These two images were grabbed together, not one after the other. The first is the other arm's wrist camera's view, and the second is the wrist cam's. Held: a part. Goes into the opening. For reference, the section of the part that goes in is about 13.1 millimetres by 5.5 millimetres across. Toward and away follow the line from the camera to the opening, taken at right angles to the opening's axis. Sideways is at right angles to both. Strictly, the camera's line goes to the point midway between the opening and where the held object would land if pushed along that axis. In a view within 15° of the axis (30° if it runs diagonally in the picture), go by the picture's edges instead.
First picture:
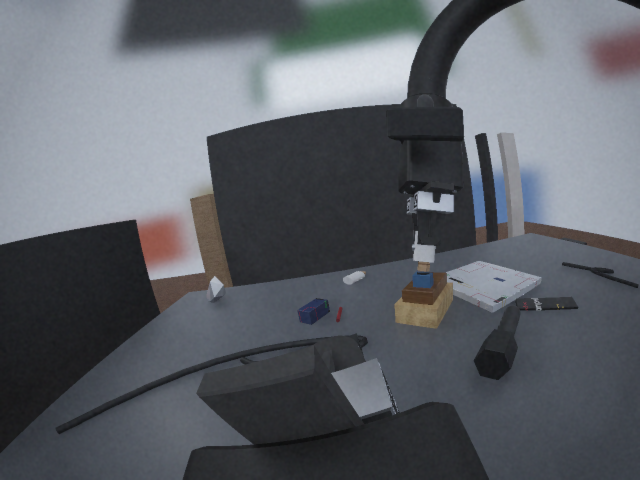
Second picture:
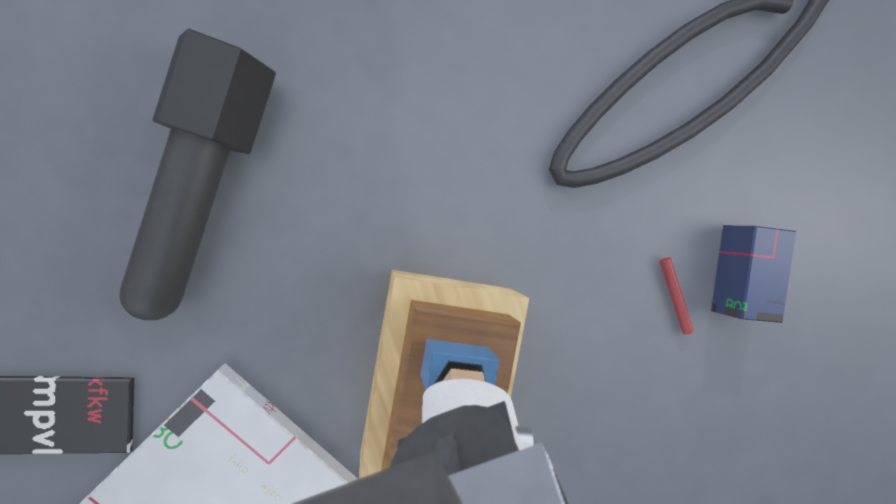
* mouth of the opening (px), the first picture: [422, 273]
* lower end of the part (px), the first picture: [422, 270]
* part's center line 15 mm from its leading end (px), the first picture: [424, 256]
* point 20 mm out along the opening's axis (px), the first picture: [421, 254]
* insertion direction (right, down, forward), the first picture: [0.16, 0.97, 0.16]
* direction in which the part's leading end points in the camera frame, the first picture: [-0.07, 1.00, 0.02]
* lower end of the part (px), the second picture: [465, 378]
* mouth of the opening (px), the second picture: [463, 375]
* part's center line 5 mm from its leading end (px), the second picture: [466, 390]
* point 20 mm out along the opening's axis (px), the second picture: [480, 404]
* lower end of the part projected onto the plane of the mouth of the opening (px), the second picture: [462, 375]
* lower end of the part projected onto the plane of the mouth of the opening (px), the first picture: [422, 273]

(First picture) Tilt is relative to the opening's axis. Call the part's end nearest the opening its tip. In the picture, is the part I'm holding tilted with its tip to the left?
Yes

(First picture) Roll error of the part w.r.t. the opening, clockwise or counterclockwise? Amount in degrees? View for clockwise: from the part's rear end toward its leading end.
3° counterclockwise

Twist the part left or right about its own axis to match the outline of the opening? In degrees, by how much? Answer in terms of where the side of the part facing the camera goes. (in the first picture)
3° left

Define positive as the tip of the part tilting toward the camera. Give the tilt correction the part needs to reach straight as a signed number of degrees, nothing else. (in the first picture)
-13

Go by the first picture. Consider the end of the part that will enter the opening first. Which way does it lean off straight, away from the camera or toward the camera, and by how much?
Toward the camera, 13°

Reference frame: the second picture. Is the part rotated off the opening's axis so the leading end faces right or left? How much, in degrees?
13° right

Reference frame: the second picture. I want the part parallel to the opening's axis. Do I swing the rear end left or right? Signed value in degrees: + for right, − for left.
+13
